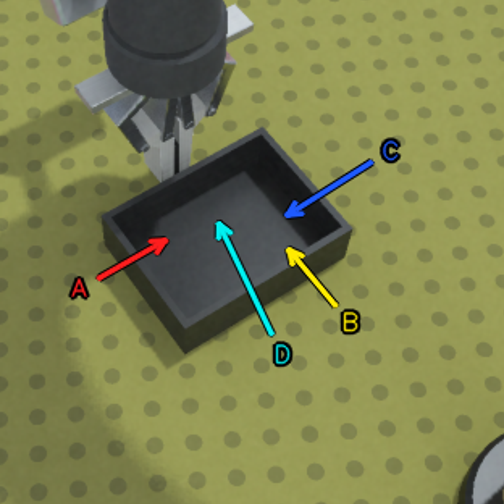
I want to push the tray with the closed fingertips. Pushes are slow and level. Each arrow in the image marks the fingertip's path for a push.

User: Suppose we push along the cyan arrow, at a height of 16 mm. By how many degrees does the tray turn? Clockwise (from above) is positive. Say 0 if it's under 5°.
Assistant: 0
